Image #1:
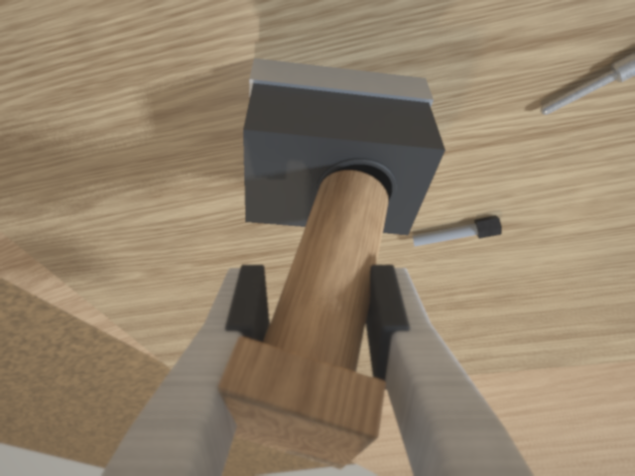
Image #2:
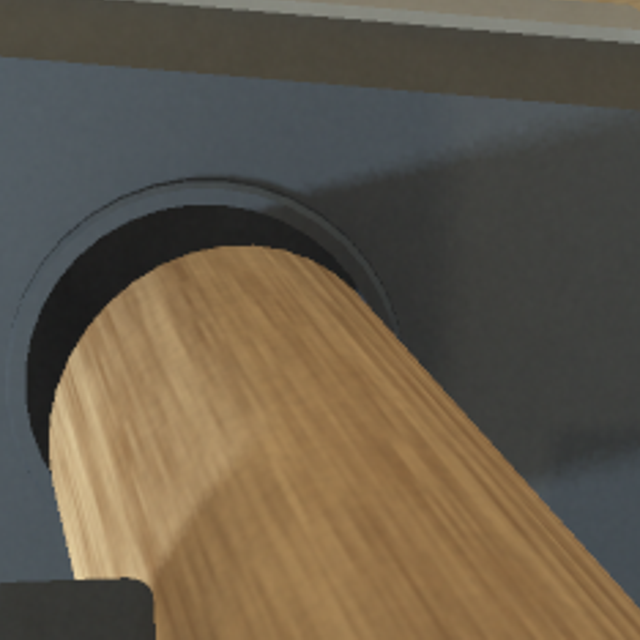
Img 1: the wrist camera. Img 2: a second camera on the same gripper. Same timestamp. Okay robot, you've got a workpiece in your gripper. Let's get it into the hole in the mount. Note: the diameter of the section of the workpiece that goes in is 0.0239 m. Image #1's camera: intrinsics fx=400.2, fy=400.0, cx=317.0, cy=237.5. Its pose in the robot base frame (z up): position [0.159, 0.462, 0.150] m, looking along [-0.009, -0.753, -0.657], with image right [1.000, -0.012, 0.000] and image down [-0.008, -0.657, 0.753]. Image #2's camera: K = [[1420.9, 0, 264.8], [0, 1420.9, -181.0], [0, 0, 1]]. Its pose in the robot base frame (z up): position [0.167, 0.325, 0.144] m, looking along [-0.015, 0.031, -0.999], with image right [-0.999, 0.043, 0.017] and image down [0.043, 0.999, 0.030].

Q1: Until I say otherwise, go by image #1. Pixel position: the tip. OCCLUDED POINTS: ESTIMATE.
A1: x=353, y=195

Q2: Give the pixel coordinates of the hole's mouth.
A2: x=356, y=192

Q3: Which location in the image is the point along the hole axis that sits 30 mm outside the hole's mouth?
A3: x=362, y=260

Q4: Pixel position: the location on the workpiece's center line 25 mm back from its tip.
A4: x=338, y=249

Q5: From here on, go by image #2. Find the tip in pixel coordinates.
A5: x=223, y=412

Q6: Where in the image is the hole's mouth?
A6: x=205, y=382

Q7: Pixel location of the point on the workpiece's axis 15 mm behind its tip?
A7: x=282, y=525

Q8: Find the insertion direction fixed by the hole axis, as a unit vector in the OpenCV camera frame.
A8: [-0.02, -0.03, 1.00]

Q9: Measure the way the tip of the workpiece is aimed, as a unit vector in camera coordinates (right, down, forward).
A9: [-0.25, -0.03, 0.97]

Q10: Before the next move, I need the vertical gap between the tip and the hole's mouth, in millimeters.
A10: 2.6

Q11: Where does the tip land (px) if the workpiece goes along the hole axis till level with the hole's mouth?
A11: x=223, y=395

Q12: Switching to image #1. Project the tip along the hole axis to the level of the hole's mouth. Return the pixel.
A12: x=353, y=190

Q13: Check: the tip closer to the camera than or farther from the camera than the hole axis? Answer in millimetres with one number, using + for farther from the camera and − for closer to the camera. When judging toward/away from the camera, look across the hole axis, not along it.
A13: -1.1

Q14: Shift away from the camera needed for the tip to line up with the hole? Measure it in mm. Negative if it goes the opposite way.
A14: 1.1

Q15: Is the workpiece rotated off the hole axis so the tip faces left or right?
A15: right

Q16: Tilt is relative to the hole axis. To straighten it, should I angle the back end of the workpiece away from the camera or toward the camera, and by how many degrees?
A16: Away from the camera, 2.4 degrees

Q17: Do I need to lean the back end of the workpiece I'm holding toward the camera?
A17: No.

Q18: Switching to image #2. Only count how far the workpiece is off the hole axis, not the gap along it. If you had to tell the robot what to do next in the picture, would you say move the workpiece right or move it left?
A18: I'd say move it left.

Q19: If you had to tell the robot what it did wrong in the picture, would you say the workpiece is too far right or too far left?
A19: I'd say it's too far right.
